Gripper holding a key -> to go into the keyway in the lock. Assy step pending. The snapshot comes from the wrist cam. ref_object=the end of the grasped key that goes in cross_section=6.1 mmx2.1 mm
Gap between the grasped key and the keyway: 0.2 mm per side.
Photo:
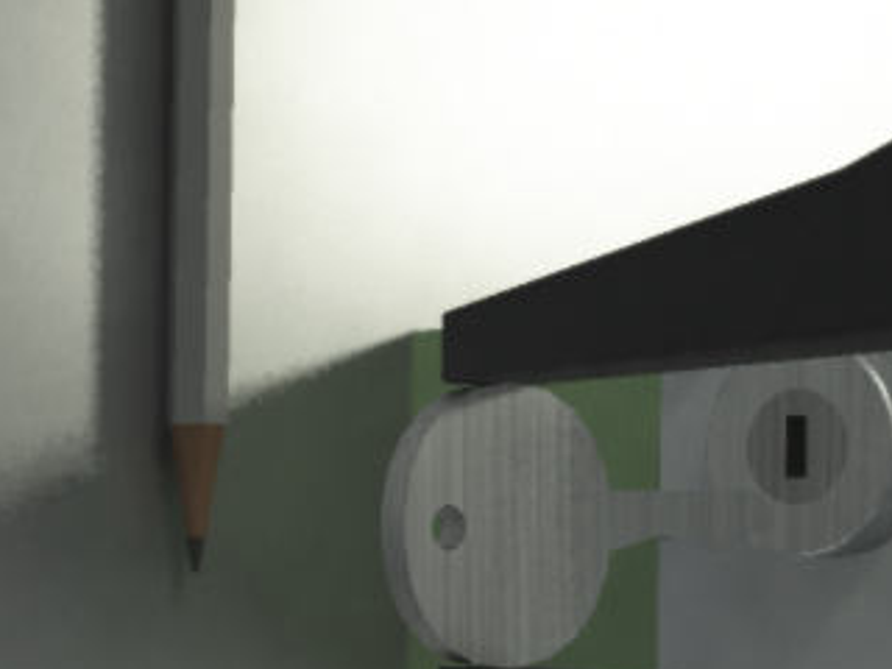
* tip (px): [764, 519]
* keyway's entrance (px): [796, 446]
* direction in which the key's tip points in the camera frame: [0.79, -0.04, 0.61]
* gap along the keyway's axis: 8.8 mm
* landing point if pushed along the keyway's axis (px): [811, 520]
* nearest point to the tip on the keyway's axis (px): [749, 443]

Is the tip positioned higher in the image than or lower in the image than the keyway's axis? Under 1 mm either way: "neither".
lower

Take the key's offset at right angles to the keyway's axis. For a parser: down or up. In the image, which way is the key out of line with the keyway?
down

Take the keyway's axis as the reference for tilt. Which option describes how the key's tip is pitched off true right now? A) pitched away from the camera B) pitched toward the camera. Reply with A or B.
B

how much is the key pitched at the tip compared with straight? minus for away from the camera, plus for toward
+7°

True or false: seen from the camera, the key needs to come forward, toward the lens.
False

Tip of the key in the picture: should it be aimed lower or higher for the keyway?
lower
